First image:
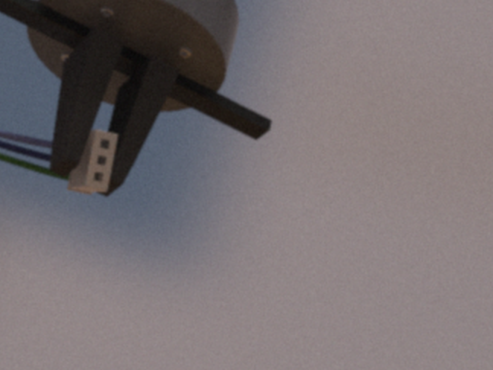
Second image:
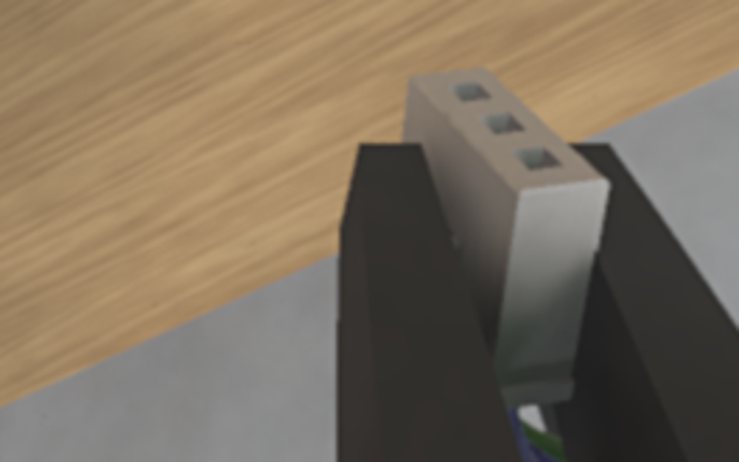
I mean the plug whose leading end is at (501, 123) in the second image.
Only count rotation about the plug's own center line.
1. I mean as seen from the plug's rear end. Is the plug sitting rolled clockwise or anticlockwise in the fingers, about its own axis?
clockwise

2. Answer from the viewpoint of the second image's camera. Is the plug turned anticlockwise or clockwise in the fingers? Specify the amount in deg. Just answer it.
12.3 degrees anticlockwise

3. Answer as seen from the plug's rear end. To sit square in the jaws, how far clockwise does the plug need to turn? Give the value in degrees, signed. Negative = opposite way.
-12.3

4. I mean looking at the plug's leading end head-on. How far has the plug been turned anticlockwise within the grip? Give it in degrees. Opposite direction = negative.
12.3
